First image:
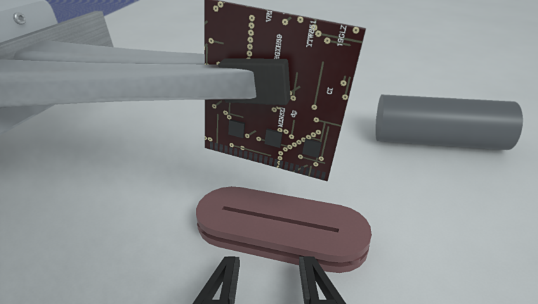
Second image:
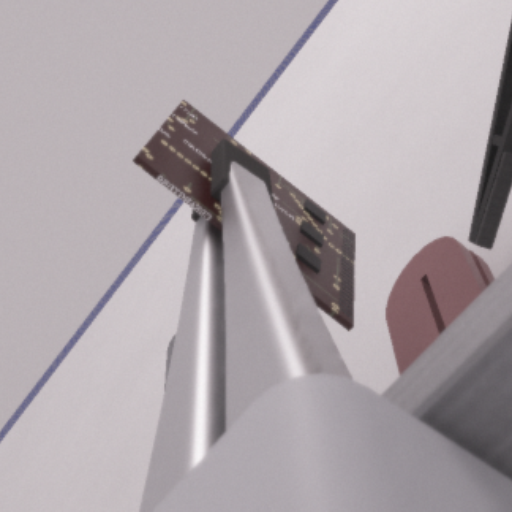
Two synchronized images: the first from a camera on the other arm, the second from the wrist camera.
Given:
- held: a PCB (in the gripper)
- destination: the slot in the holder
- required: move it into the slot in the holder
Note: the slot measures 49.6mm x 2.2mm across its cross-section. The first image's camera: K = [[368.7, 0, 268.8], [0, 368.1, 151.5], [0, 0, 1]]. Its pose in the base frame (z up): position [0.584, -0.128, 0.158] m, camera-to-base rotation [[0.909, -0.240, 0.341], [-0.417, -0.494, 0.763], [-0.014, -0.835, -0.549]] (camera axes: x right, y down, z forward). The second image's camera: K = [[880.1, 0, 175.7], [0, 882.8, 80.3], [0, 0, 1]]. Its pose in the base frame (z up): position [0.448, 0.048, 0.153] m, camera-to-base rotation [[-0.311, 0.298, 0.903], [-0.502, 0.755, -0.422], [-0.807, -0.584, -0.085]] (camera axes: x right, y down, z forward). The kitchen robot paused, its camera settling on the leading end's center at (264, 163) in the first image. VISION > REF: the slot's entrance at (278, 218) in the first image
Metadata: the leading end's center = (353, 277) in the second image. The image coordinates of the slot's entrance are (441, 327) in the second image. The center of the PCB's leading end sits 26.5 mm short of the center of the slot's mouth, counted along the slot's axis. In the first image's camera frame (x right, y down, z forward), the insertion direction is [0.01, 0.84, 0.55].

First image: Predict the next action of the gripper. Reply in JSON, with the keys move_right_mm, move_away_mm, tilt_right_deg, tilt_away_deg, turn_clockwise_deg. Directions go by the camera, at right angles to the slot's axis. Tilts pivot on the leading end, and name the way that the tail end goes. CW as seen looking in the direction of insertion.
{"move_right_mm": 5.2, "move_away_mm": -2.2, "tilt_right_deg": -7, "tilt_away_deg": 2, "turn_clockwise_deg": -1}
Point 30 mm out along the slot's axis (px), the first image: (278, 158)
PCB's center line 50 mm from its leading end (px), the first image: (280, 31)
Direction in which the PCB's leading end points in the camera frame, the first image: [-0.10, 0.81, 0.58]
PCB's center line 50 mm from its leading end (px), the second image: (179, 141)
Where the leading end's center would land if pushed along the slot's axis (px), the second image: (444, 342)
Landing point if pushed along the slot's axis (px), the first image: (265, 215)

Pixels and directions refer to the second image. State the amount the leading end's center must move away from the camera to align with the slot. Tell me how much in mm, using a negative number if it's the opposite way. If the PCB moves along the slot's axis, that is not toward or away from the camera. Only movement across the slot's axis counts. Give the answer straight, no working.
5.1

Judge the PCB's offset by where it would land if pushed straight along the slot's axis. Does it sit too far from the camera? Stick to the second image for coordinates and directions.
No.

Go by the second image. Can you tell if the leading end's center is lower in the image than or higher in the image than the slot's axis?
Lower

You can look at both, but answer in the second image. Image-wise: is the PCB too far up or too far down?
Too far down
